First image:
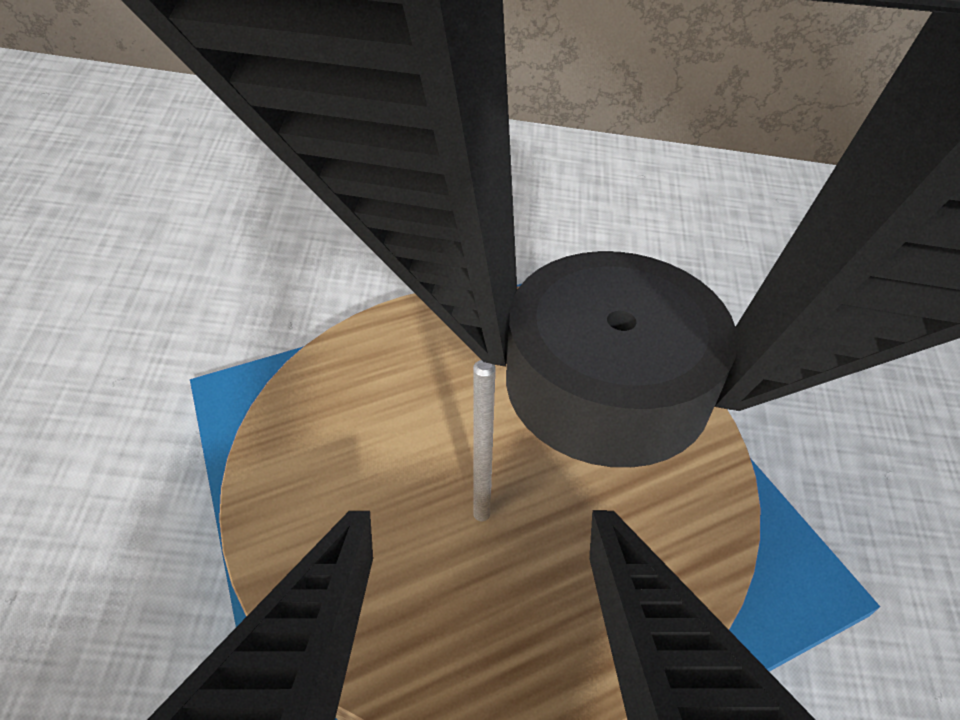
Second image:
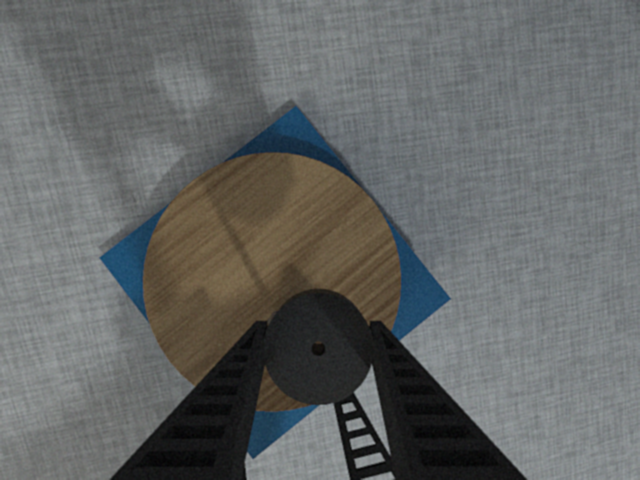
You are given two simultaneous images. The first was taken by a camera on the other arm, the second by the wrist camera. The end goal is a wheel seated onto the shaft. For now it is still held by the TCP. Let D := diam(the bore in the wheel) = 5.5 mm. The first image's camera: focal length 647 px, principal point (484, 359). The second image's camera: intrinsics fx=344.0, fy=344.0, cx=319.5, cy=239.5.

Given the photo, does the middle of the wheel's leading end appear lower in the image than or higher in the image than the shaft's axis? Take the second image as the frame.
higher
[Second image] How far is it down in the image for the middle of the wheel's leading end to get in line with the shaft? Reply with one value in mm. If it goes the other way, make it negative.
1.0
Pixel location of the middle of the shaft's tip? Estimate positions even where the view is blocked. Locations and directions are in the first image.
(484, 365)
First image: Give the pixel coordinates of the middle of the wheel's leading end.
(607, 384)
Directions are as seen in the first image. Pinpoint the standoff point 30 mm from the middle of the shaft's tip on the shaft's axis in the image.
(486, 251)
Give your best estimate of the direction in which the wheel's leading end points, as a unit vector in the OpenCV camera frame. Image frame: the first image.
[-0.01, 0.68, 0.73]
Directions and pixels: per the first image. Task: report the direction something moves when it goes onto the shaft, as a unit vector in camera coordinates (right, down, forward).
[-0.01, 0.69, 0.73]
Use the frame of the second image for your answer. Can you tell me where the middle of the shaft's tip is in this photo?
(258, 339)
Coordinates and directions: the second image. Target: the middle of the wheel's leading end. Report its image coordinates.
(318, 337)
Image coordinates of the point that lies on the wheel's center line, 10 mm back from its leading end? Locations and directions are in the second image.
(318, 343)
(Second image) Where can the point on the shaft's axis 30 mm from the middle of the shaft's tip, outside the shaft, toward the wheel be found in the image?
(243, 360)
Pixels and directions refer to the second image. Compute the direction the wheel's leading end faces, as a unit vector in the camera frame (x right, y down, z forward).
[0.00, 0.04, 1.00]
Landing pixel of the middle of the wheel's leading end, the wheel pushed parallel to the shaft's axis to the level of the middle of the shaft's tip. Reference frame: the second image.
(318, 337)
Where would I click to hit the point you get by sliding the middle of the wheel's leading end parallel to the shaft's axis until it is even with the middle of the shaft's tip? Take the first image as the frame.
(606, 385)
